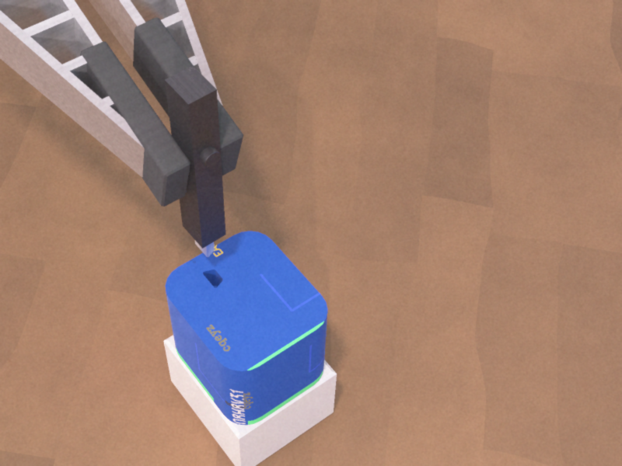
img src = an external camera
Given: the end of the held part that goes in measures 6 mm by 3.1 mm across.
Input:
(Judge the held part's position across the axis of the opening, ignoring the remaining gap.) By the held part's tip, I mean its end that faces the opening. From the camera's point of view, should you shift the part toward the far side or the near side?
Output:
The near side
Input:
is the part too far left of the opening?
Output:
yes
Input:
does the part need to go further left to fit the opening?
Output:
no
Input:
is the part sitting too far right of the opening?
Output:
no
